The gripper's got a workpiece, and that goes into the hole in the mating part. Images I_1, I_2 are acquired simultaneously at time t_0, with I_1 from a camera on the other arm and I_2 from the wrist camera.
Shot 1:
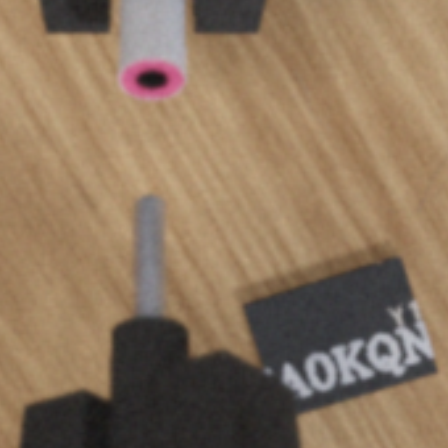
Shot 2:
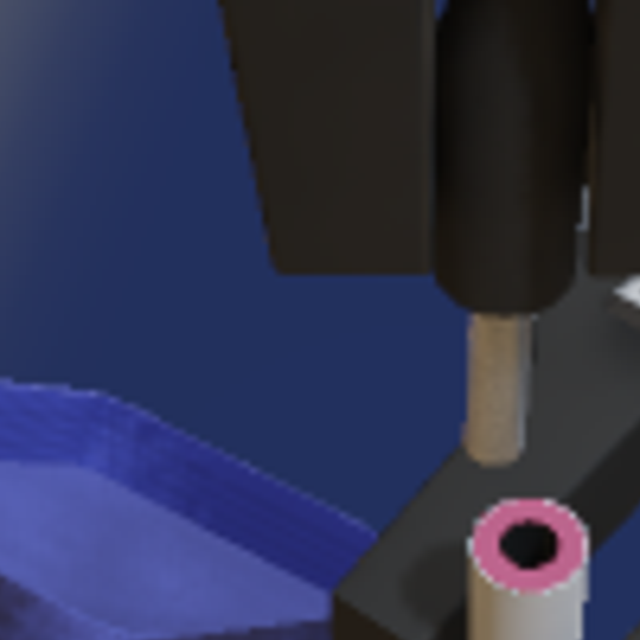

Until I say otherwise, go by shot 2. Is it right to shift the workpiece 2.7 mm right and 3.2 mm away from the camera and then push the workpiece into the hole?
Yes. It's already straight, so go ahead.
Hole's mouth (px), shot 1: (152, 79)
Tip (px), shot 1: (149, 200)
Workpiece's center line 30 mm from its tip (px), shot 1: (150, 436)
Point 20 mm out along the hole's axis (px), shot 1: (152, 213)
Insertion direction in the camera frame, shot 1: [0.00, -0.84, 0.55]
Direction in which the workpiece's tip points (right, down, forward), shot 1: [0.00, -0.82, 0.57]
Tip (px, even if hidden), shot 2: (494, 447)
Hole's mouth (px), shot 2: (529, 544)
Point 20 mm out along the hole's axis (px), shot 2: (537, 370)
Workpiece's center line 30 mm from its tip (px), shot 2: (511, 119)
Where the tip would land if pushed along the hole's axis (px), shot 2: (491, 579)
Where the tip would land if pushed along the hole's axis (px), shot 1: (149, 99)
